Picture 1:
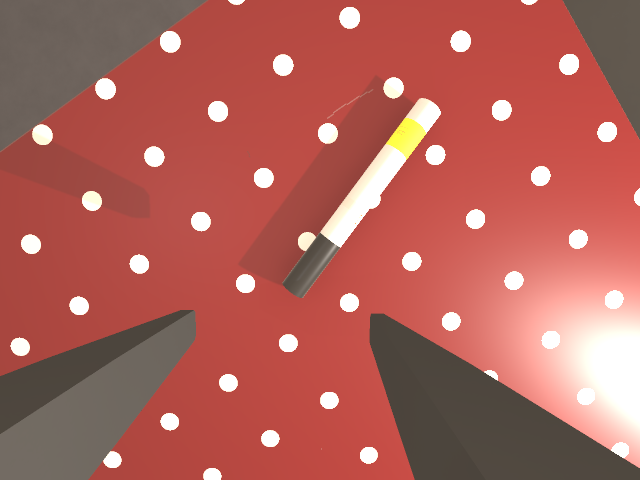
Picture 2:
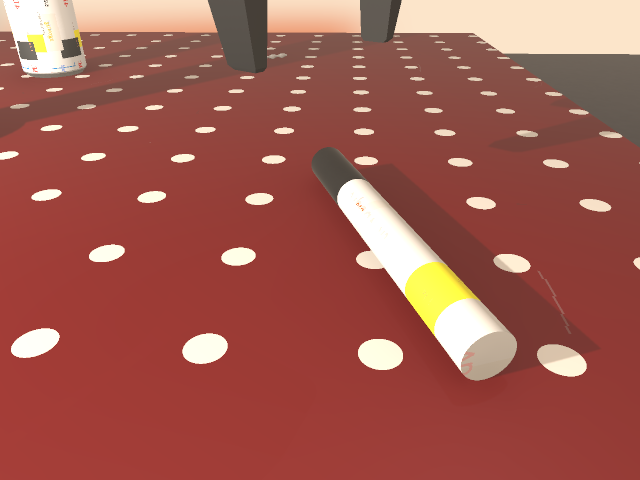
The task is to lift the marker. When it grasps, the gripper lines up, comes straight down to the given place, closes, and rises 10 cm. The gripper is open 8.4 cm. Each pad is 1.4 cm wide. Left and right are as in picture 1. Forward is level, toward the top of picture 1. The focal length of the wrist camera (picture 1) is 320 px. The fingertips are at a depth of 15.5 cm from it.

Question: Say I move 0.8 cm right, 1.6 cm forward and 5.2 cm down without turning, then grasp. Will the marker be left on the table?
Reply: No

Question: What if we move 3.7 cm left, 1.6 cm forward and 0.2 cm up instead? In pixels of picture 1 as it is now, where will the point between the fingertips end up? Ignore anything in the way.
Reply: (204, 295)

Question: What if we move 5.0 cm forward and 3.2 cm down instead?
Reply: (287, 220)

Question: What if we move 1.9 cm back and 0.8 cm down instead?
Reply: (285, 356)

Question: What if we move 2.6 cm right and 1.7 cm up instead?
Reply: (338, 339)

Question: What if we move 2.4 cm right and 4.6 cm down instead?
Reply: (329, 298)

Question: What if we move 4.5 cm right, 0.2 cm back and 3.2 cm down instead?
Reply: (366, 309)
